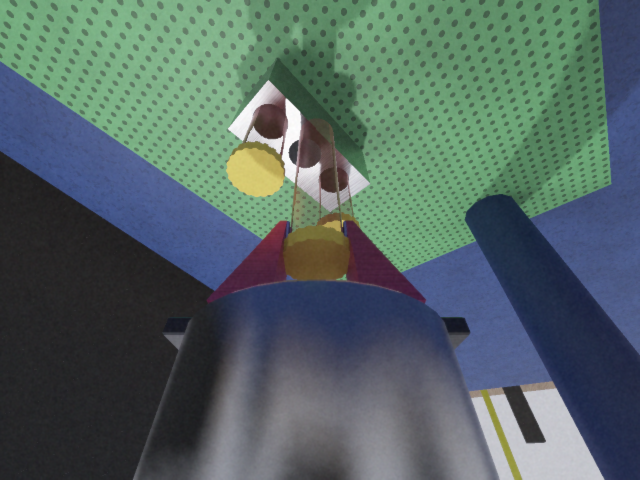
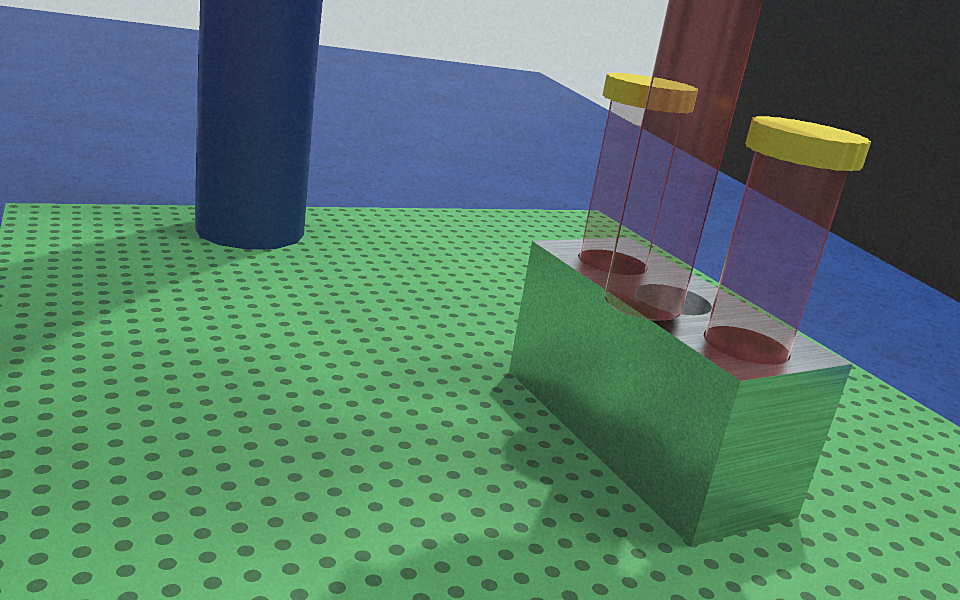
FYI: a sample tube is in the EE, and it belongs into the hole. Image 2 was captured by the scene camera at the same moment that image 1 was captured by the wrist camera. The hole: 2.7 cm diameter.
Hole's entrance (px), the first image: (304, 154)
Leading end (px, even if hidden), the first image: (316, 134)
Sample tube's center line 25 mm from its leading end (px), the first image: (316, 151)
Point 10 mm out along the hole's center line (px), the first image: (304, 160)
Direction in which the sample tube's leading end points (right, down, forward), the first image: [0.00, -0.71, 0.70]
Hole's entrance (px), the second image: (673, 299)
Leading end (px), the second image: (642, 305)
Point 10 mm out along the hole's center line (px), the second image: (679, 272)
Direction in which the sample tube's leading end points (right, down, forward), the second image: [-0.15, 0.92, 0.38]
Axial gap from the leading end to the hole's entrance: 1 mm
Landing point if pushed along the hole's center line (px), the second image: (641, 309)
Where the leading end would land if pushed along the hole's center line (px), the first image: (316, 134)
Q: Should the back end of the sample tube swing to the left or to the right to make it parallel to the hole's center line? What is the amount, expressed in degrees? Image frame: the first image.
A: 0°
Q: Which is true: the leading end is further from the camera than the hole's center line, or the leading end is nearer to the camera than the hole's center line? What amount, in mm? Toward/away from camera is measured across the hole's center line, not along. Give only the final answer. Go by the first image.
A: Nearer, 17 mm
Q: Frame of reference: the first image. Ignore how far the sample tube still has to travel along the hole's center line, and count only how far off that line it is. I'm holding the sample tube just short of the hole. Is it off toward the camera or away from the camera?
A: It's off toward the camera.
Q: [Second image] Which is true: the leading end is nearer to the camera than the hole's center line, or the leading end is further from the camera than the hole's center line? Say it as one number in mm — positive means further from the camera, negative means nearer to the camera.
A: -17
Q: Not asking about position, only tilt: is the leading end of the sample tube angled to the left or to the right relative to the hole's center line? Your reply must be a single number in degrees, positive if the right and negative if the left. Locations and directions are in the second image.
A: 0
